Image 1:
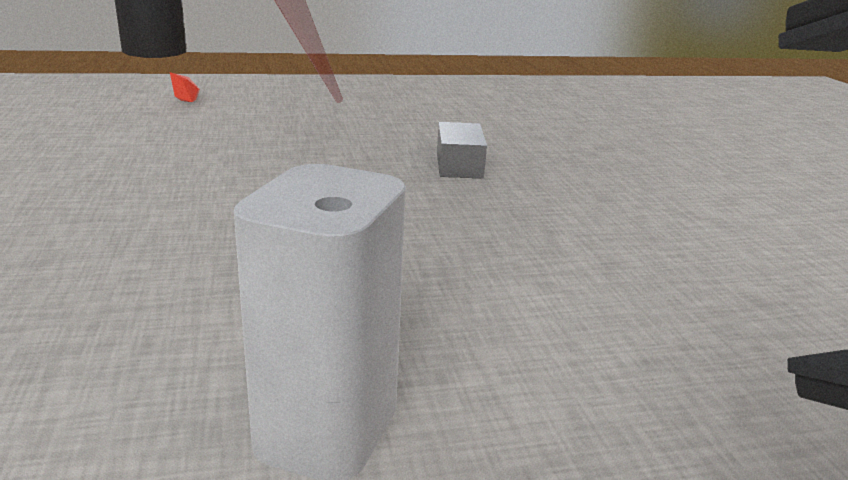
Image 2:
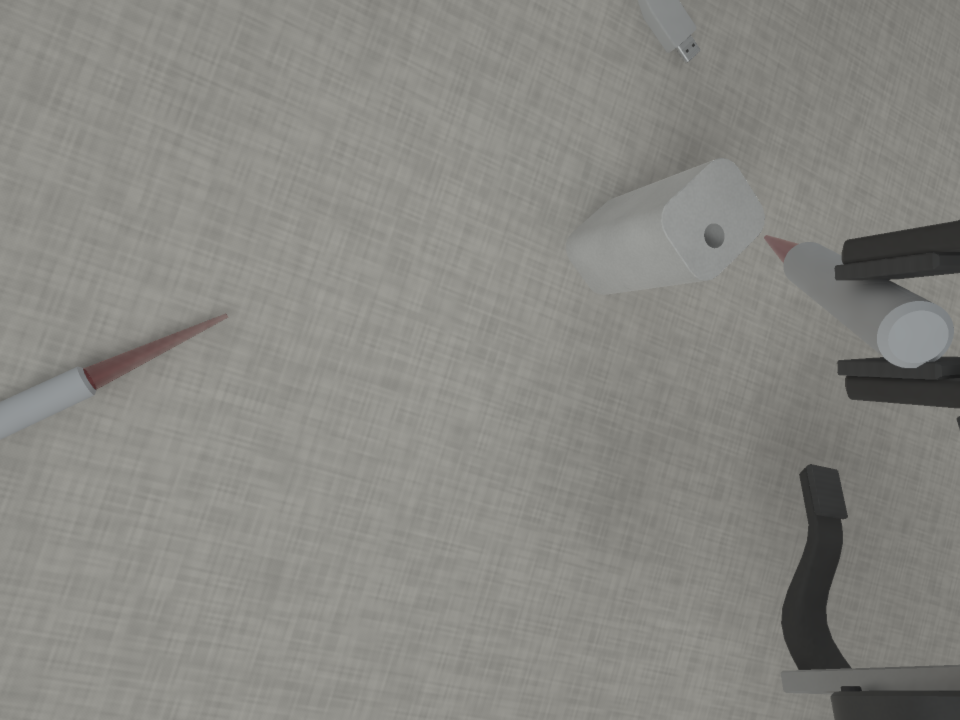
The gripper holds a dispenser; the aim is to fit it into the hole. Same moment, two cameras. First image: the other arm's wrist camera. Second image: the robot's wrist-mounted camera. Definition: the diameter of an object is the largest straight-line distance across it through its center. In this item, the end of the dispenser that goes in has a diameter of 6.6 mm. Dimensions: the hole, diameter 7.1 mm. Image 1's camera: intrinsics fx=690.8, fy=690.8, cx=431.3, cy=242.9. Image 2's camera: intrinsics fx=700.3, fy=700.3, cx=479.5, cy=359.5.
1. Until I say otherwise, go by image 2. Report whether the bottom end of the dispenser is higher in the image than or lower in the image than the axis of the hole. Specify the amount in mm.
3 mm lower

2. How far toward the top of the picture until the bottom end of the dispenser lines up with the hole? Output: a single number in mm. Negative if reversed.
3

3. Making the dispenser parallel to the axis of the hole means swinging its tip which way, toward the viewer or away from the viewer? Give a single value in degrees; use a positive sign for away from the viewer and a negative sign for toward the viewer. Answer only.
-33.9

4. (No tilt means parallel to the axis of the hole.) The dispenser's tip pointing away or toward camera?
away

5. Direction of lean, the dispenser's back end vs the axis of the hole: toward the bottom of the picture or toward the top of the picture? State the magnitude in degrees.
9.1 deg down

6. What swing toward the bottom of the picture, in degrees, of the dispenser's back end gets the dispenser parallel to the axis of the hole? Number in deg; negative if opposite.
-9.1

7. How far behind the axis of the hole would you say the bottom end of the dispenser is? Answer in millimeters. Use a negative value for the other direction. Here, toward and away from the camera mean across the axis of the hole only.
-1

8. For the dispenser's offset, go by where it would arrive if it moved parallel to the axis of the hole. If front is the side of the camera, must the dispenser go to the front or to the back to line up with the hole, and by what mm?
To the back, 1 mm.
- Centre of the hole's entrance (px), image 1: (333, 203)
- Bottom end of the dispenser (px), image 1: (339, 100)
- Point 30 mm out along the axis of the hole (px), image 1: (332, 40)
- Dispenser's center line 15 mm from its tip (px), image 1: (306, 32)
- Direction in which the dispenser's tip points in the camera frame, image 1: [0.23, 0.53, 0.82]
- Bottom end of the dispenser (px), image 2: (766, 237)
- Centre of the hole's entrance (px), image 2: (714, 235)
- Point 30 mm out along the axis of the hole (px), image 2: (795, 217)
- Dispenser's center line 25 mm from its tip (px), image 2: (789, 252)
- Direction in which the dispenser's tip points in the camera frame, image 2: [0.19, -0.29, 0.94]
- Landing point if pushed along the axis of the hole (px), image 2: (713, 248)
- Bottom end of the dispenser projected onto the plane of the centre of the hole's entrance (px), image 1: (339, 211)

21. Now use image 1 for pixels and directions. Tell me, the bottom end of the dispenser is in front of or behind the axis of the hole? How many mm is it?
3 mm in front

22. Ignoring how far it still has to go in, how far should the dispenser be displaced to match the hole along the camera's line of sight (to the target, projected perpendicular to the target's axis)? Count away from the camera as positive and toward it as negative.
+3 mm
